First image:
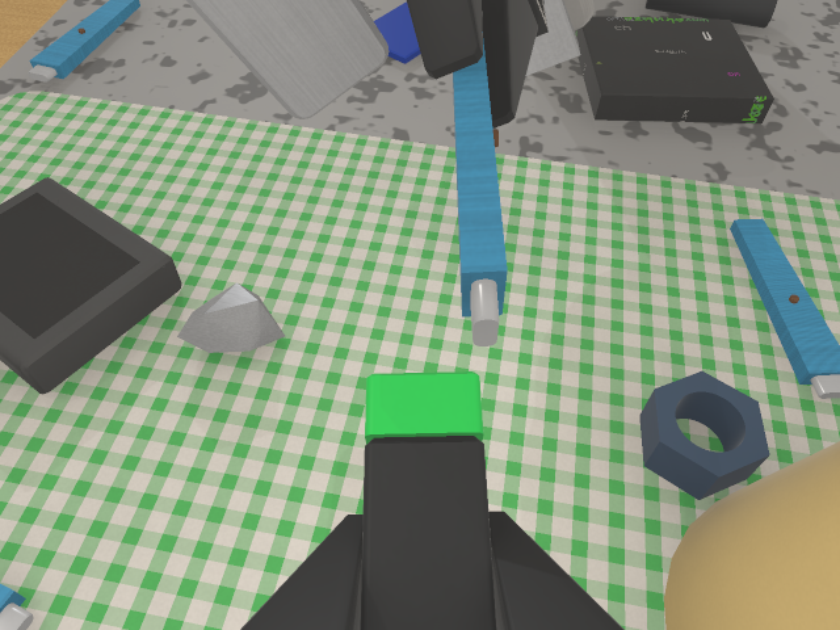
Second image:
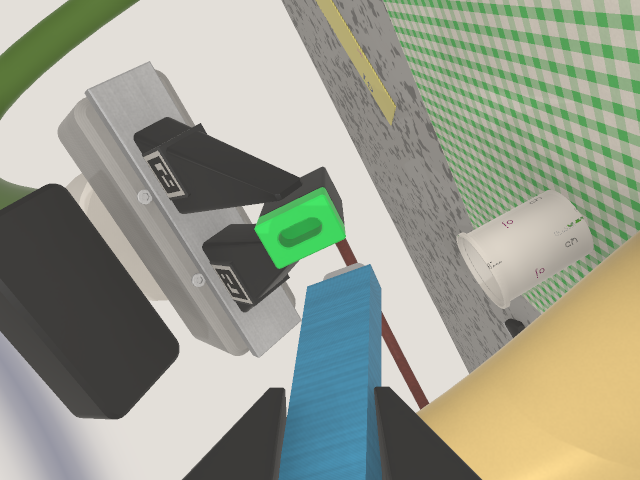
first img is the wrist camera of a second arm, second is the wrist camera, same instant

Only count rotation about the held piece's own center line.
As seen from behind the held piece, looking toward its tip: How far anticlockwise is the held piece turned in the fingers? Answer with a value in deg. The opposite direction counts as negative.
23
